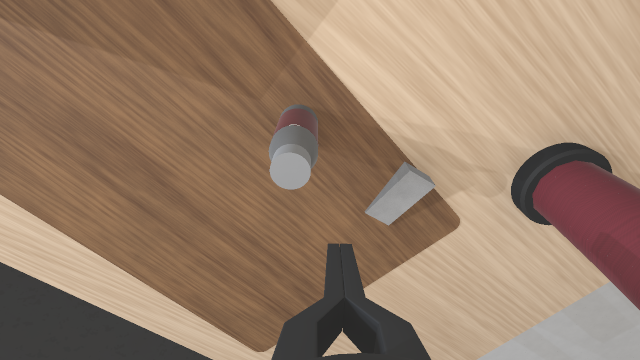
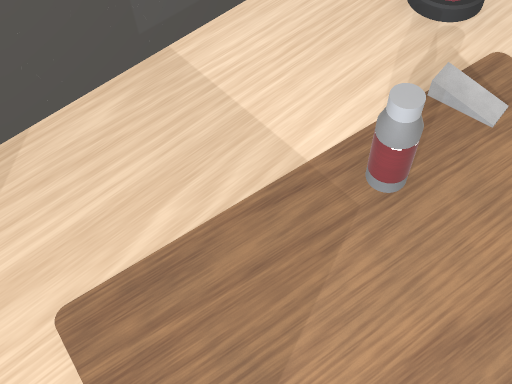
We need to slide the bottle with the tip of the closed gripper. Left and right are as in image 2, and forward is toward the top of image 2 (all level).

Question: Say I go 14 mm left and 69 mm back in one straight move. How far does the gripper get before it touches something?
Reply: All the way
